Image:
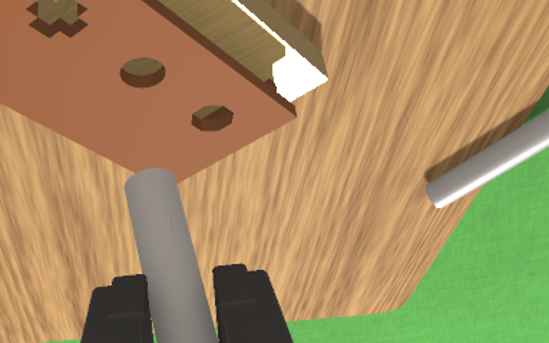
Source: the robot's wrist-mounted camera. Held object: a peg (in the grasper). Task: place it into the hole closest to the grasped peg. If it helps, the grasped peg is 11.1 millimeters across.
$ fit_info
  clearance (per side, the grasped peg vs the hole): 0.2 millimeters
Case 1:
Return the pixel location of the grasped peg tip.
[149, 183]

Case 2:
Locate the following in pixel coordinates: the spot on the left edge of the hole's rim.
[119, 74]

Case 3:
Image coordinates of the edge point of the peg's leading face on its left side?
[124, 188]

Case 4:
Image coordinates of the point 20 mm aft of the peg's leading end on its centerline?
[169, 265]

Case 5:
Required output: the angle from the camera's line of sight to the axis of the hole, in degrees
48.7

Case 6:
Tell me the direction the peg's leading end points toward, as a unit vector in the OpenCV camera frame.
[-0.25, -0.78, 0.57]

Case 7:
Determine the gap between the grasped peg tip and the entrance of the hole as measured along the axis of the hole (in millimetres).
36.7

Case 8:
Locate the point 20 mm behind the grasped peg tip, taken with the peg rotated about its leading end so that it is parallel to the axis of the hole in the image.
[155, 268]

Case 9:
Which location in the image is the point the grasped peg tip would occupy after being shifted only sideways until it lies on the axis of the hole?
[151, 198]

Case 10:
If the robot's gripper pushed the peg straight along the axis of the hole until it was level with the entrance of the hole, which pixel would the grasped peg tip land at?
[141, 56]

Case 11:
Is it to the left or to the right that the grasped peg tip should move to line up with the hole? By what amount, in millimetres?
0.1 mm right

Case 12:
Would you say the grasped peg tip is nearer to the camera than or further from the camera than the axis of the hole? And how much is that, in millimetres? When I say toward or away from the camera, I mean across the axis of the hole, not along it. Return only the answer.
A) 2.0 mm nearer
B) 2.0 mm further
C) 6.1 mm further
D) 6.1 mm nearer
D

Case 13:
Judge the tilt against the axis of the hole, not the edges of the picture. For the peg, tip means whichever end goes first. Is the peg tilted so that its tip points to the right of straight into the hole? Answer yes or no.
no

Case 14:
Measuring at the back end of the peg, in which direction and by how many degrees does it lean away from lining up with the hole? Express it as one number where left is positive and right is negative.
-8.1°
